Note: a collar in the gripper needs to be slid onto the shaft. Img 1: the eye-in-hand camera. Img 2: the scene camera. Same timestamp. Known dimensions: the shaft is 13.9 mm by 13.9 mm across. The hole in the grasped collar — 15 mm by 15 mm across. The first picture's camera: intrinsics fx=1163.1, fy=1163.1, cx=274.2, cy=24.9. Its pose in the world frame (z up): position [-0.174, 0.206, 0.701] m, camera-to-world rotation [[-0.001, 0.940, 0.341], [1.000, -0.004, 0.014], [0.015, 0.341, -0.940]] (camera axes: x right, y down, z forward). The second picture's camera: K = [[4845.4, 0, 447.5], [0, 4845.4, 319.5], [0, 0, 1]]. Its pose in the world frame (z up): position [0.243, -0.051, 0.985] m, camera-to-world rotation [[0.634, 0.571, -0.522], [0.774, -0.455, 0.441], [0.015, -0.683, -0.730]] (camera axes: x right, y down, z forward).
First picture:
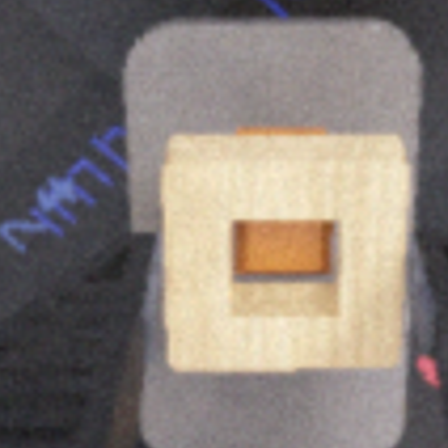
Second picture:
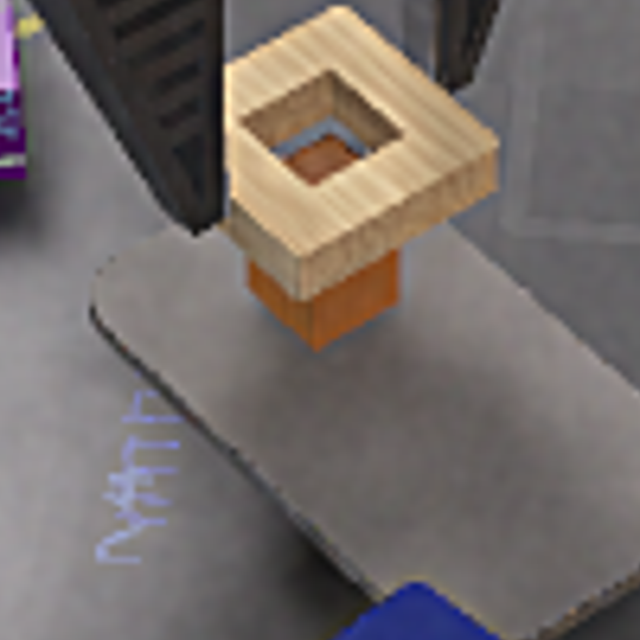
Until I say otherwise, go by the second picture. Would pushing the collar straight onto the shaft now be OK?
Yes. It's lined up and straight, so push it straight on.
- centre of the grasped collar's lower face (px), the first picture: (283, 237)
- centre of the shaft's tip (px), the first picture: (283, 238)
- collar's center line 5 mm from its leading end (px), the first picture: (284, 256)
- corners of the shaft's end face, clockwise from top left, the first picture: (246, 206), (321, 205), (320, 270), (246, 271)
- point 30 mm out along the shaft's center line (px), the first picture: (289, 372)
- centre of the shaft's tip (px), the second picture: (323, 176)
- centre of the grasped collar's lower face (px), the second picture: (321, 174)
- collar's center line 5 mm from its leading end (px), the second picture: (321, 146)
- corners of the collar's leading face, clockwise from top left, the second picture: (142, 160), (342, 50), (501, 189), (299, 305)
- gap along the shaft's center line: 0.1 mm
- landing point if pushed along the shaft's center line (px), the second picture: (321, 175)
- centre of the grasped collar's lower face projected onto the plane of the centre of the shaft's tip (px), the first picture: (283, 236)
